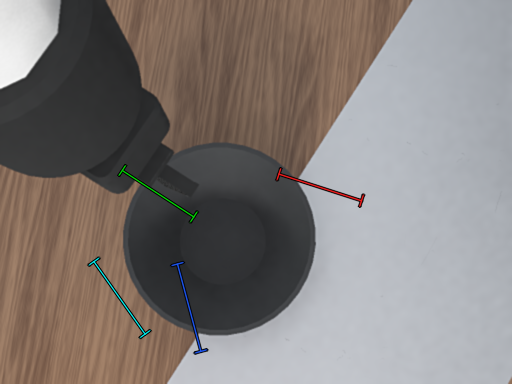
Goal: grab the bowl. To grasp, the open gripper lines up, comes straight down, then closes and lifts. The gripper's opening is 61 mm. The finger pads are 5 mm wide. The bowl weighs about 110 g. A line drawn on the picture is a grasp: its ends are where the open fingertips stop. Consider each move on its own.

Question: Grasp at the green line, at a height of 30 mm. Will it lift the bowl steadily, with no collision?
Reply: No

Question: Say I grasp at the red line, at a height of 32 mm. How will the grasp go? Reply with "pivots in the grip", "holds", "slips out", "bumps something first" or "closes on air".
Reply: bumps something first

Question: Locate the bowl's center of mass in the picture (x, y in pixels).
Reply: (221, 239)
